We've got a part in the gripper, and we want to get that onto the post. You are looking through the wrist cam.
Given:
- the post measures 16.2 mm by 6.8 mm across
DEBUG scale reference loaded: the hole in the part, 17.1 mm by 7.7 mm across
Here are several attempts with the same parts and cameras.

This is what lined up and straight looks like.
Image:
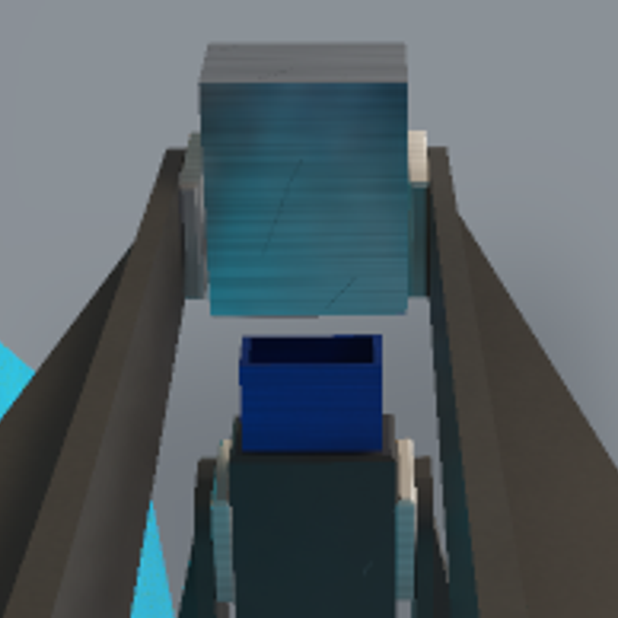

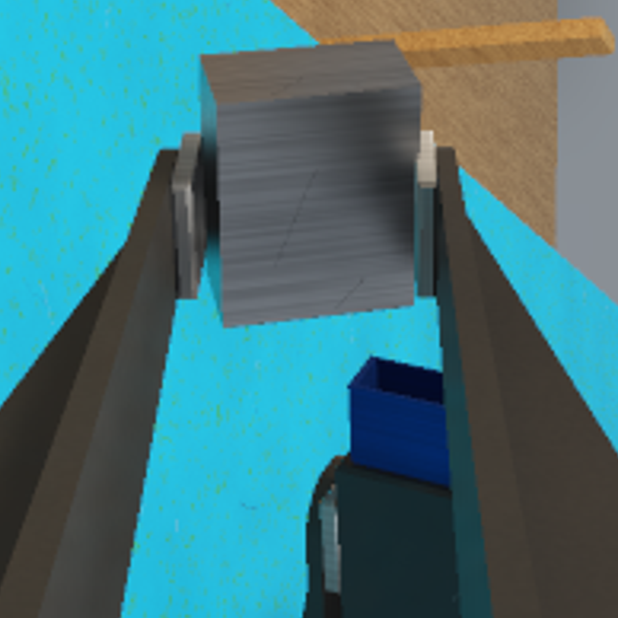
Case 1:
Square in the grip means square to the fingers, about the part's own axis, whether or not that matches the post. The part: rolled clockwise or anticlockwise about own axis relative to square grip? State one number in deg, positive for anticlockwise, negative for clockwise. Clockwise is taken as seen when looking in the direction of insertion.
+13

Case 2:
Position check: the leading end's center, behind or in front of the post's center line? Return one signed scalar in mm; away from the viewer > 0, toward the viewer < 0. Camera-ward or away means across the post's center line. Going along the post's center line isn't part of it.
-3

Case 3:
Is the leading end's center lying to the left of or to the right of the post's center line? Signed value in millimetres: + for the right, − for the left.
-13

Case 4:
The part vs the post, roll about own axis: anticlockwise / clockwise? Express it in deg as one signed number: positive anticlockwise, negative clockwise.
+37
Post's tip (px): [421, 384]

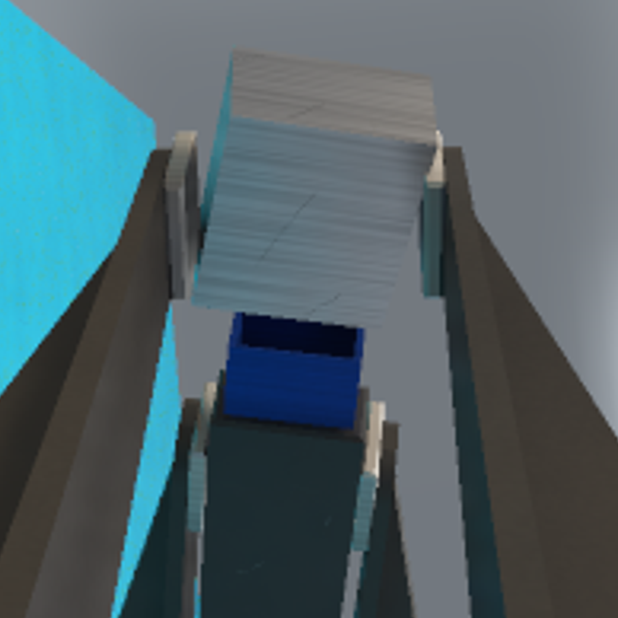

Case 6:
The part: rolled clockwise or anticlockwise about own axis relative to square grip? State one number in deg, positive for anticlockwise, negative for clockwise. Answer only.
+2

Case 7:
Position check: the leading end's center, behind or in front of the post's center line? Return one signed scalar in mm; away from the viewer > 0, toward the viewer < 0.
-5

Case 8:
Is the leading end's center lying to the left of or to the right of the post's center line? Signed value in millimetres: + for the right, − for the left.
-2

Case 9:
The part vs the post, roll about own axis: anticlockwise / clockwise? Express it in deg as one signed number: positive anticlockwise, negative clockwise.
+7
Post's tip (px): [297, 335]

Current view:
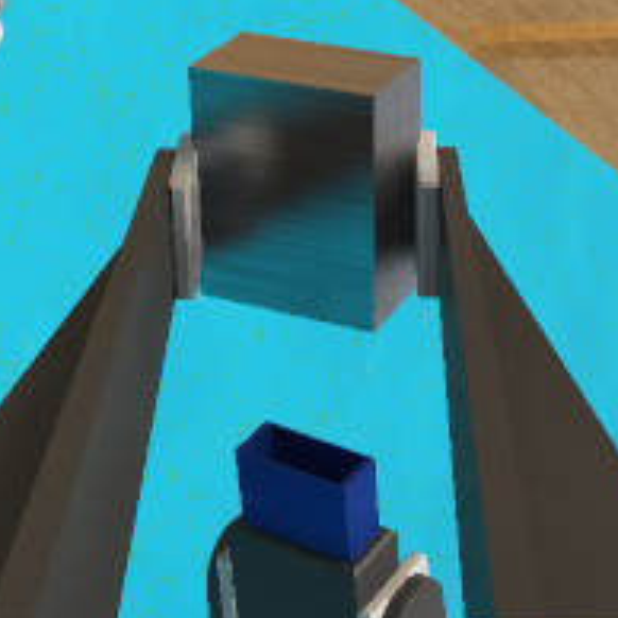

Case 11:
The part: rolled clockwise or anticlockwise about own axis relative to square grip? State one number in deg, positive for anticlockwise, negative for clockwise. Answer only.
-25

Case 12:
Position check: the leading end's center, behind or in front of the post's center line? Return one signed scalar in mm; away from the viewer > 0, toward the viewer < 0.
-4

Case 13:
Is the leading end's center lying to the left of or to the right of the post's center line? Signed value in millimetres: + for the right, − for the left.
+2

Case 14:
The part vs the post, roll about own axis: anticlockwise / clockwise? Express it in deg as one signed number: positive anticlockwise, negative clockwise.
+8
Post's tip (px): [304, 453]

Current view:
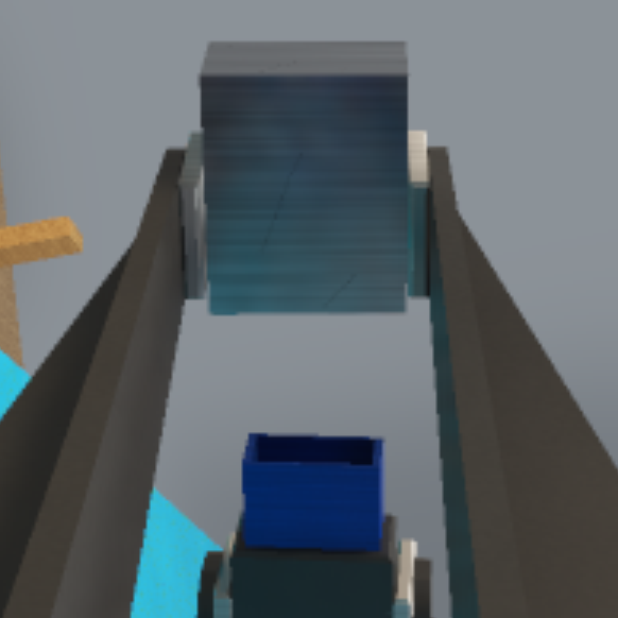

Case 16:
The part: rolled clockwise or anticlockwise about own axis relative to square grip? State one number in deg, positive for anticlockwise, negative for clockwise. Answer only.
0

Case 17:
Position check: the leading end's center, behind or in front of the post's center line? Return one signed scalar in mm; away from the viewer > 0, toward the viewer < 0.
-2

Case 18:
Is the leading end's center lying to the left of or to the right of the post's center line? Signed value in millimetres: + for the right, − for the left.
0

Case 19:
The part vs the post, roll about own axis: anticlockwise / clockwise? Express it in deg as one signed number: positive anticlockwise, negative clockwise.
+4
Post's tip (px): [313, 449]

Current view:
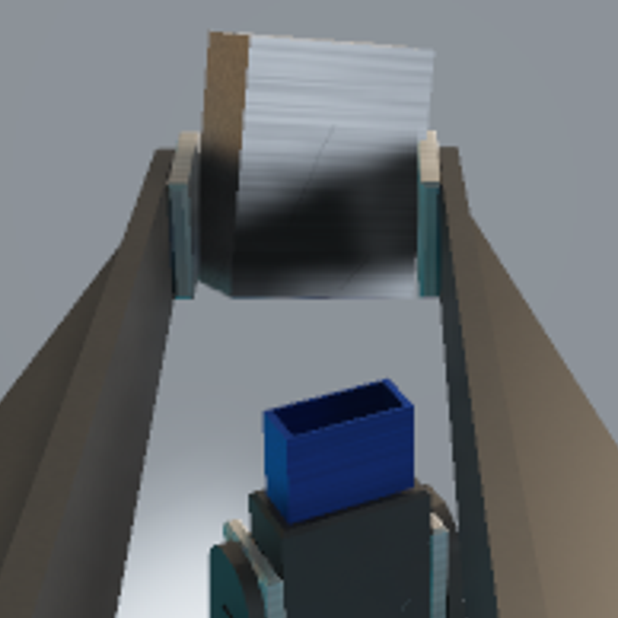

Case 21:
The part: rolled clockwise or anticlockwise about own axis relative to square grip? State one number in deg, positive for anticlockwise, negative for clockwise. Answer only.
+26

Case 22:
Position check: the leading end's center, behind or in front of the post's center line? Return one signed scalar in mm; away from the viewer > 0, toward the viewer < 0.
-2

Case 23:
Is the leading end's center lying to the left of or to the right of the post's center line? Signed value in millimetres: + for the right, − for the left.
-4

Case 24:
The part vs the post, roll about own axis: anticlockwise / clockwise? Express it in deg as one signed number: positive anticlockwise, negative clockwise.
-1
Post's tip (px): [338, 408]

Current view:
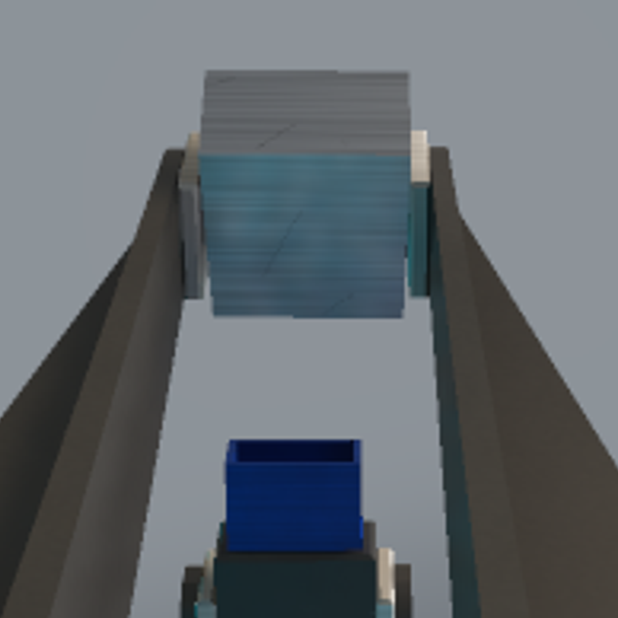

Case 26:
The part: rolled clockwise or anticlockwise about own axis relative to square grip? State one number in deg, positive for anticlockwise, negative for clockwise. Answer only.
0

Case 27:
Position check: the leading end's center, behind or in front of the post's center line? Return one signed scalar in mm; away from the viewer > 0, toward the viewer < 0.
-1

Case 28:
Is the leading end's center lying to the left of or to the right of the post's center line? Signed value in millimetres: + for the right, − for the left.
+2

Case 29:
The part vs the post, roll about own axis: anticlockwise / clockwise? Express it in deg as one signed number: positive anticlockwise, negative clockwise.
0
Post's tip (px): [294, 451]

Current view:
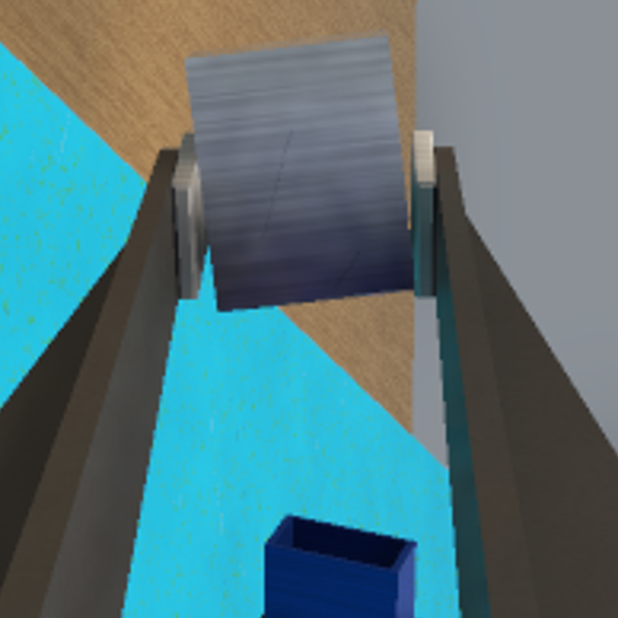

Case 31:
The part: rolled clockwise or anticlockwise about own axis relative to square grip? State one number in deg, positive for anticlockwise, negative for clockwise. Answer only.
+1

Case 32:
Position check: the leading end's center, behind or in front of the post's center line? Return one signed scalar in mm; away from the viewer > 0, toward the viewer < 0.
+4

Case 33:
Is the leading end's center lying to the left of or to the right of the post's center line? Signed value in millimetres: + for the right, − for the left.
-3

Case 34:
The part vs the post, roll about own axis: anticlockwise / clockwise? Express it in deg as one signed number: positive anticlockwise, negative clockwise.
+21
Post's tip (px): [340, 542]
